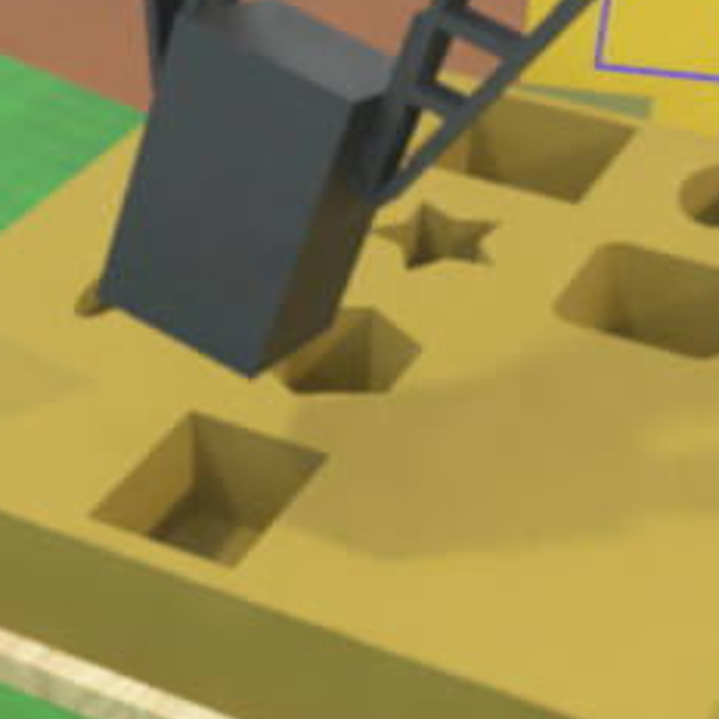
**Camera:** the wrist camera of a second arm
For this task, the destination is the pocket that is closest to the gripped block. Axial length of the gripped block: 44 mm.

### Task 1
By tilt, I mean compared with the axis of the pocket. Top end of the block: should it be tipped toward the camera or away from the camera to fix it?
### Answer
toward

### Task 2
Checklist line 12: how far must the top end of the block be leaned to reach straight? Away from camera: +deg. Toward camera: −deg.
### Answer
-9°

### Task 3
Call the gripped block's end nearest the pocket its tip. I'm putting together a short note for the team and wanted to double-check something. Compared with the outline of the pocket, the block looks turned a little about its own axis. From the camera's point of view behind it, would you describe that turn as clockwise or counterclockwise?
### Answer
Counterclockwise

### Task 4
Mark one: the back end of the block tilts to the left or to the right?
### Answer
right

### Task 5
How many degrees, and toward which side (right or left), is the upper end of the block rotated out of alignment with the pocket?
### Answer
19° to the right

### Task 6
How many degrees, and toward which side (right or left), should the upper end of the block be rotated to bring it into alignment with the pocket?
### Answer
19° to the left

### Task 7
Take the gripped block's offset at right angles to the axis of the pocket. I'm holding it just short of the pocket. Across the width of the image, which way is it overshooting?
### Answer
To the right.

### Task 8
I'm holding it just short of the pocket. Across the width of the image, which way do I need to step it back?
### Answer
To the left.
